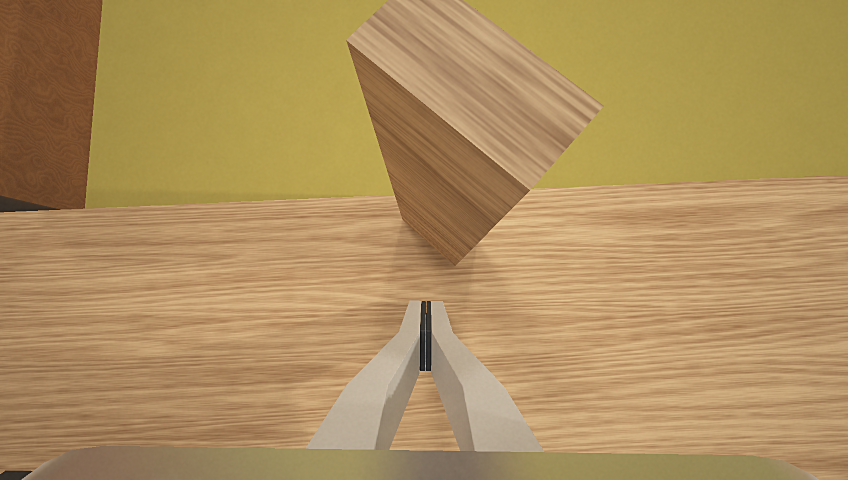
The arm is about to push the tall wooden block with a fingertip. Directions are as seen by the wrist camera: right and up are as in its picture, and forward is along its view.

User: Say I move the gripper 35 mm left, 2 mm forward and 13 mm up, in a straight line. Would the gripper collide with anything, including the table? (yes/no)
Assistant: no

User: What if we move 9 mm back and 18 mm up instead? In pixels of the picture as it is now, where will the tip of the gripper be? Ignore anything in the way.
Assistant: [426, 275]

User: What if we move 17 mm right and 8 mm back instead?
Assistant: [469, 322]
